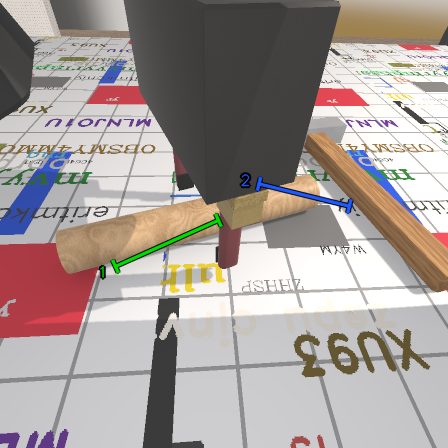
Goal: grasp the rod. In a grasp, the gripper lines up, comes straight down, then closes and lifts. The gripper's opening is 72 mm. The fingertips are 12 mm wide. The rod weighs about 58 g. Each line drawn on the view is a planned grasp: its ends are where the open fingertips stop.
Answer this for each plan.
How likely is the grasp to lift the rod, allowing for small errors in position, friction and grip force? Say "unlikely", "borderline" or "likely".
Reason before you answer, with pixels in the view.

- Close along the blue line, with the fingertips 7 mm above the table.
Open fingertips: (259, 183) and (349, 206)
Way in: clear.
The fingers overlap it by 20 mm from their tips.
They only catch its edge, so the first finger pushes it aside.
Answer: unlikely
